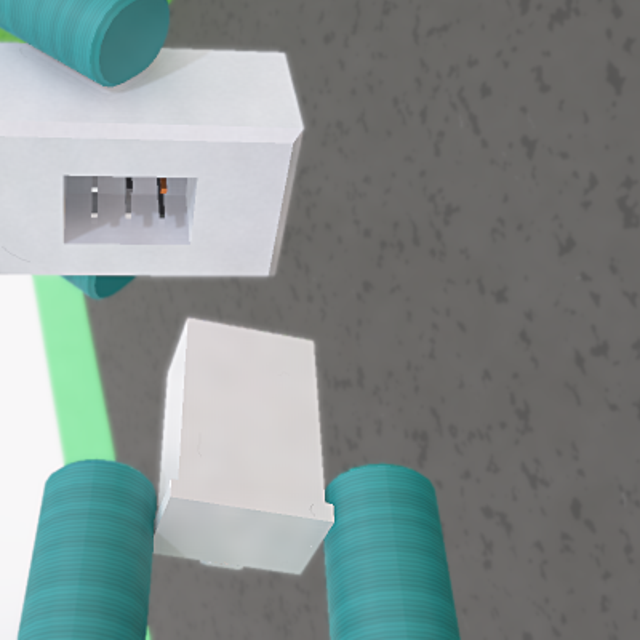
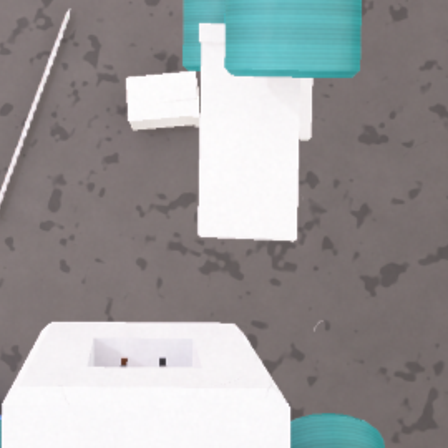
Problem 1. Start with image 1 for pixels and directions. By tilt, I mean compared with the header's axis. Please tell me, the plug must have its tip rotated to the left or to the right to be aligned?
To the left.

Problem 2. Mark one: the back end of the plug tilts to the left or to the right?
left

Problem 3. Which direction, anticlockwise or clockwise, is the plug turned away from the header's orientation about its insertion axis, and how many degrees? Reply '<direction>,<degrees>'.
clockwise,9

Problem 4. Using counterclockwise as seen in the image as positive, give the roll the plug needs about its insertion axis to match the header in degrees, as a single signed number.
9

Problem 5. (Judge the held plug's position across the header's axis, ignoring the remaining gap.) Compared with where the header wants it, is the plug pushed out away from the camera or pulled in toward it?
Pushed out

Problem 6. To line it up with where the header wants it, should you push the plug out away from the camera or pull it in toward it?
Pull in

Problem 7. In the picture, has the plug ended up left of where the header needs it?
No

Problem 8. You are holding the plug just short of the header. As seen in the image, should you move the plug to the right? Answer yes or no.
No

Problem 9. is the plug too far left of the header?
no

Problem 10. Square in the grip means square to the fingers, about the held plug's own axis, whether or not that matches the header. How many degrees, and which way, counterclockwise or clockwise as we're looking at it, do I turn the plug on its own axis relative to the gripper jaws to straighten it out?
14 degrees counterclockwise

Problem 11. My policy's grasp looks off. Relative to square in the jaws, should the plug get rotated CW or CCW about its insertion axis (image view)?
CCW

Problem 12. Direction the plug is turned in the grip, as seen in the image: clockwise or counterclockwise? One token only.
clockwise
